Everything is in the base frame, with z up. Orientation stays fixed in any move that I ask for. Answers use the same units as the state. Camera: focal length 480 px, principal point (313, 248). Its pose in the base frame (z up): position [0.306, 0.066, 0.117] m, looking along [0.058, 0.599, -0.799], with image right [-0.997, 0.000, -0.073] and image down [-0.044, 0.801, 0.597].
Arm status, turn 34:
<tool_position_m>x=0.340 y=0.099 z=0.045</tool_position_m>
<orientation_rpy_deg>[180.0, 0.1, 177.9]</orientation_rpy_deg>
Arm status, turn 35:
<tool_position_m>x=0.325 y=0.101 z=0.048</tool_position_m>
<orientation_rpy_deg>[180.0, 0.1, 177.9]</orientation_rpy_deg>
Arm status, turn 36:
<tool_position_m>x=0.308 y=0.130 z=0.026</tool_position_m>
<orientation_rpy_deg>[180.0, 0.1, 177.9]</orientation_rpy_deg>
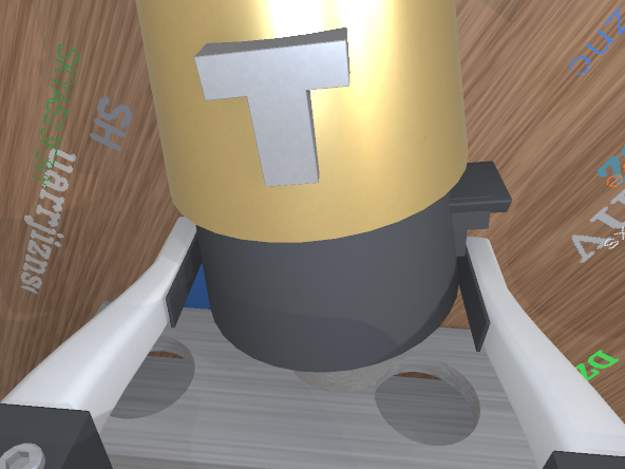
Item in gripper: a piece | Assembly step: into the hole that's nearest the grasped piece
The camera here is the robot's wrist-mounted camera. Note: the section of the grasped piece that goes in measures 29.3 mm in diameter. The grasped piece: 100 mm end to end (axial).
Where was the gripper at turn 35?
x=0.325 y=0.101 z=0.048
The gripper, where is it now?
x=0.308 y=0.130 z=0.026
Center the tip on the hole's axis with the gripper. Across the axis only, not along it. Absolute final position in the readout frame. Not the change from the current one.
x=0.283 y=0.131 z=0.027
